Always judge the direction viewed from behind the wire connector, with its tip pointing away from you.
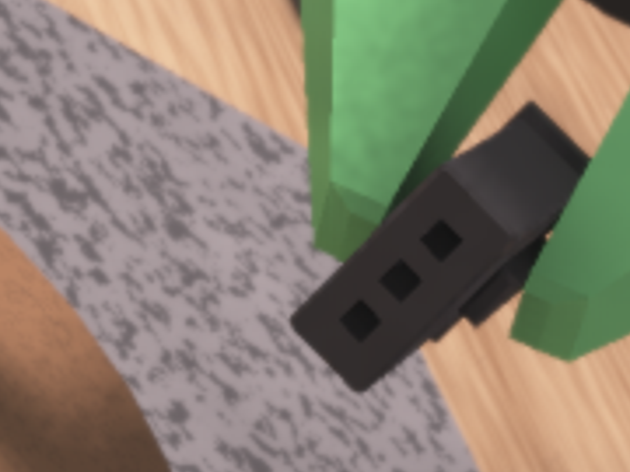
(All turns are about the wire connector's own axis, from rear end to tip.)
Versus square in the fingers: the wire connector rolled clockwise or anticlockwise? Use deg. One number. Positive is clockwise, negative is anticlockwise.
-22
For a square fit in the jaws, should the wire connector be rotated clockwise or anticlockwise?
clockwise
